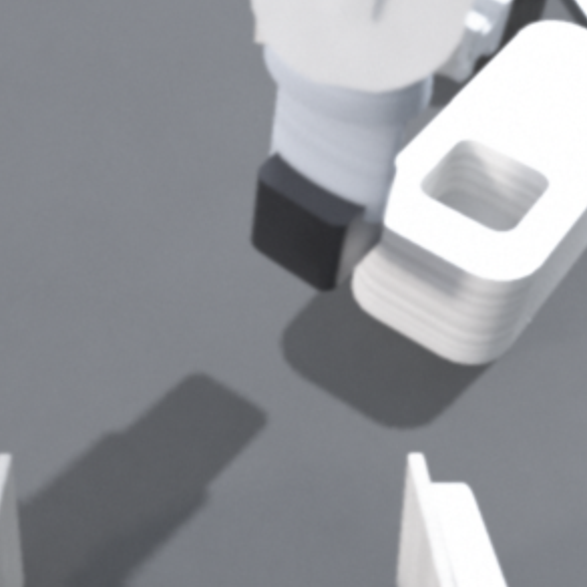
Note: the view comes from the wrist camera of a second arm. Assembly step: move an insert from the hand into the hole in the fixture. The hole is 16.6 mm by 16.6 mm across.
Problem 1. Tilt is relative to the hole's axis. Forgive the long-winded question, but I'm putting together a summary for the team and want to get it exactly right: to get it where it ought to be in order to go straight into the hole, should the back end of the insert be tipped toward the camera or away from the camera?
Away
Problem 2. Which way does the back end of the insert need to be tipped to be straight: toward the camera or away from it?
The back end needs to be tipped away from the camera.
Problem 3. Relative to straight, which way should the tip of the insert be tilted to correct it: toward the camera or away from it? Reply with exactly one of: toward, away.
toward
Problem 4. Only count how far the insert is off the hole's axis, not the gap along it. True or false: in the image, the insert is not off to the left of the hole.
False
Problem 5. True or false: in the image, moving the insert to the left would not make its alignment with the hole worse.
False
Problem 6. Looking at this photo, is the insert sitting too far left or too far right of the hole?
It's sitting too far left.
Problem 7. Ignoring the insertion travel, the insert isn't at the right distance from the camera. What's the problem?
It's too close to the camera.
